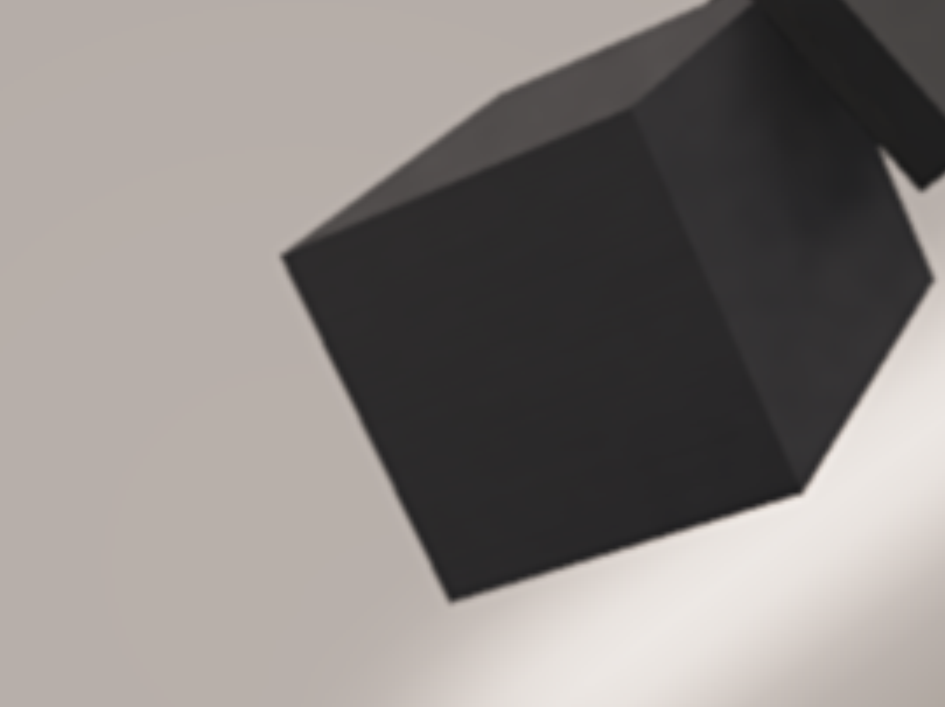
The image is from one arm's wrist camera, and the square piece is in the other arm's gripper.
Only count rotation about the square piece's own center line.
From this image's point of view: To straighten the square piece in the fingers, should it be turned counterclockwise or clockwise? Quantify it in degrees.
Counterclockwise, 18°
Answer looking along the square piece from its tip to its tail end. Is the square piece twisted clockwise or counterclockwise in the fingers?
Clockwise
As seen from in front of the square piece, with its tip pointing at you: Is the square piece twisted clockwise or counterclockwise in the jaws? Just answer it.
Clockwise
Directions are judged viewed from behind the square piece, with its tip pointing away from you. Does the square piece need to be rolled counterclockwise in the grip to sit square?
No
